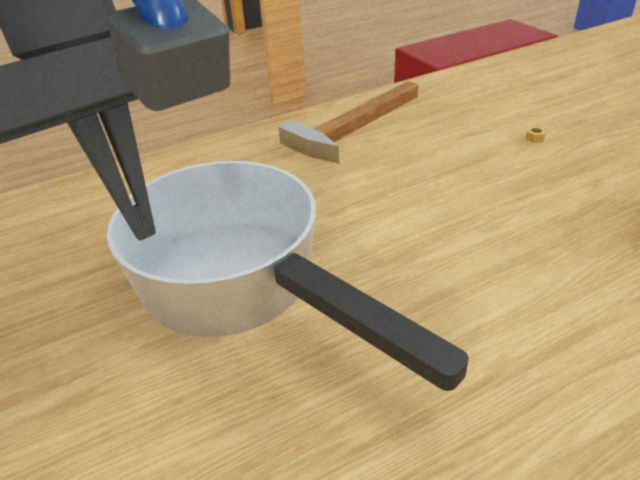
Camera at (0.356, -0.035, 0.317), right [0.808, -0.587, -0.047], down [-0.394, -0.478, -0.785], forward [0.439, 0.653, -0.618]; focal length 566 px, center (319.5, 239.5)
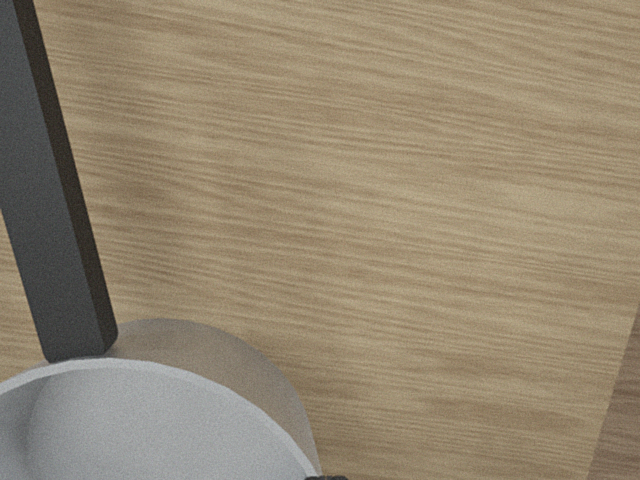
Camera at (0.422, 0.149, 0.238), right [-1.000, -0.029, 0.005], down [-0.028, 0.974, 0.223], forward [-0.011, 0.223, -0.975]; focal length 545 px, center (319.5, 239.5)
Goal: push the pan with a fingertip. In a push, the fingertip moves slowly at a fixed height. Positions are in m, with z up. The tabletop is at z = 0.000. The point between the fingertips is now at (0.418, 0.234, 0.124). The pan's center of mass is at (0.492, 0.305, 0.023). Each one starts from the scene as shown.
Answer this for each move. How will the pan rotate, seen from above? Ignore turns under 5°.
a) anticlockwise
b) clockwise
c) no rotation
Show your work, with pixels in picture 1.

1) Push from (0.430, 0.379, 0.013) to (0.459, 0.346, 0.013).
Center of mass: (227, 257)
Path: (125, 252) to (172, 258)
Looking along the push, its line passes 0.002 m left of the center of mass.
That leaves almost no lever to turn it.
Answer: c

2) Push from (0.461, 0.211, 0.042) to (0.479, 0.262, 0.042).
Center of mass: (227, 257)
Path: (250, 324) to (236, 273)
Looking along the push, its line passes 0.002 m right of the center of mass.
That leaves almost no lever to turn it.
Answer: c

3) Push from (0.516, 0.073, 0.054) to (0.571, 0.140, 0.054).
Center of mass: (227, 257)
Path: (467, 411) to (447, 297)
Looking along the push, its line passes 0.165 m right of the center of mass.
Pushing on the right turns it counterclockwise.
Answer: a
